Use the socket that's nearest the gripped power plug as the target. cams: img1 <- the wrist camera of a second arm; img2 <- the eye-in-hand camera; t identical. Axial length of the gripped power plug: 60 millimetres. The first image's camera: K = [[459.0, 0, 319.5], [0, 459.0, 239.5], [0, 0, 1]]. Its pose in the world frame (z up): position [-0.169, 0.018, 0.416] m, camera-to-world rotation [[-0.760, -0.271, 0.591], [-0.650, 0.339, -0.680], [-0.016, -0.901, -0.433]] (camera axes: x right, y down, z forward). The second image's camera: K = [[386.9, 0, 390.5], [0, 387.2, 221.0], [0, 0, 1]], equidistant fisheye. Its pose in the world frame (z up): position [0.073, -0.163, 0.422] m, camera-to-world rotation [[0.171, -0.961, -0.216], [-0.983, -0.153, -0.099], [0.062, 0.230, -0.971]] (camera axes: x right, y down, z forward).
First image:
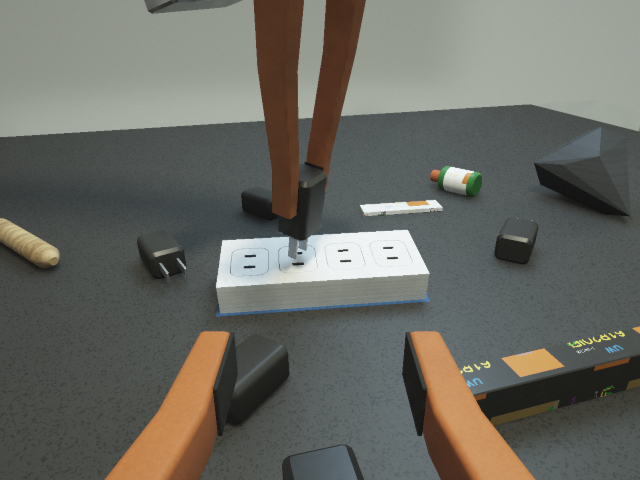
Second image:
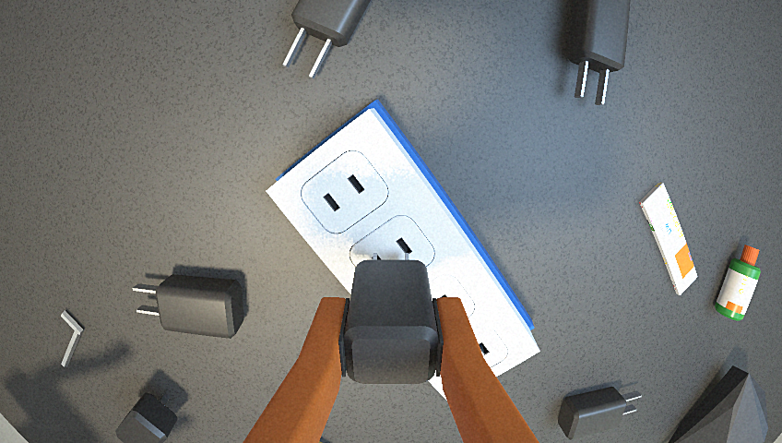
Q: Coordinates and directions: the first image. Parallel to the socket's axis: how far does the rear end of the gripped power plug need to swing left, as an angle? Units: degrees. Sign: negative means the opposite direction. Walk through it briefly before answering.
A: Leading end at (297, 253)
50 mm back along its center line: (302, 187)
If it were straight, that would be at (295, 187)
The difference has a component of 7.6 px right
At about 1.61 px/mm, that's 7.6 / 1.61 = 4.7 mm
Its rear end leans asin(4.7 / 50) = 5° that way, so its leading end points left
Final answer: 5
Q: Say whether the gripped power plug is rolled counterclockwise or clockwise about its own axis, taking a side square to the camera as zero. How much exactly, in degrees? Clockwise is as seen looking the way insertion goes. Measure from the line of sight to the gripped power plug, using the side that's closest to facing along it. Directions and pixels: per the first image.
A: 30 degrees clockwise
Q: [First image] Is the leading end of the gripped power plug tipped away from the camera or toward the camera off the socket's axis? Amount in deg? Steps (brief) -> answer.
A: Leading end at (297, 253)
50 mm back along its center line: (302, 187)
If it were straight, that would be at (295, 187)
The difference has a component of 0.4 px toward the camera
At about 0.73 px/mm, that's 0.4 / 0.73 = 0.5 mm
Its rear end leans asin(0.5 / 50) = 1° that way, so its leading end points away from the camera
Final answer: 1 degree away
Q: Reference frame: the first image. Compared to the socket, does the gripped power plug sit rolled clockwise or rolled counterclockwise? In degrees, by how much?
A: 37 degrees clockwise
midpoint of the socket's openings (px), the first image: (297, 258)
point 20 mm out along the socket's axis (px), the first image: (296, 233)
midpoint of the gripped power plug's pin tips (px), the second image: (390, 259)
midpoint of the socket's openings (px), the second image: (391, 254)
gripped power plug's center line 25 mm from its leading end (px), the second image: (390, 293)
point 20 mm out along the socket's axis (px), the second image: (389, 275)
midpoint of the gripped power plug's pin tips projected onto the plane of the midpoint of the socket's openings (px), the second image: (391, 255)
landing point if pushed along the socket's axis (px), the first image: (297, 258)
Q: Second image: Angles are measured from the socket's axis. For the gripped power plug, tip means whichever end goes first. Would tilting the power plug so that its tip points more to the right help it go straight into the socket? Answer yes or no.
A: yes
